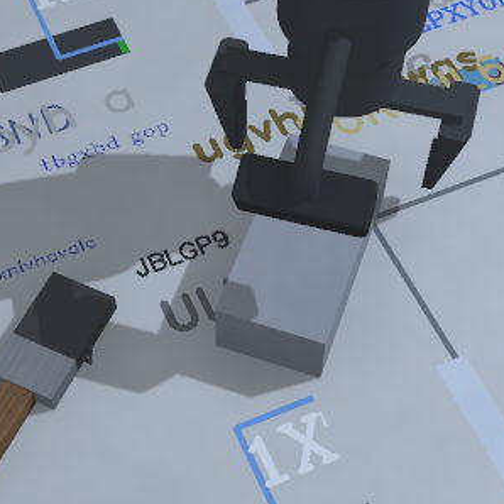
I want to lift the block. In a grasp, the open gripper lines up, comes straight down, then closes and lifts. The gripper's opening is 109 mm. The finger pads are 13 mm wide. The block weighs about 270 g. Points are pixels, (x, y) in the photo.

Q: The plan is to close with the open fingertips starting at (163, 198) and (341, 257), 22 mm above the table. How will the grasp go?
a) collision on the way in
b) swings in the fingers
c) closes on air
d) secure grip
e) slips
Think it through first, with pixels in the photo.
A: Way in: a finger hits the block at (343, 251).
Answer: a
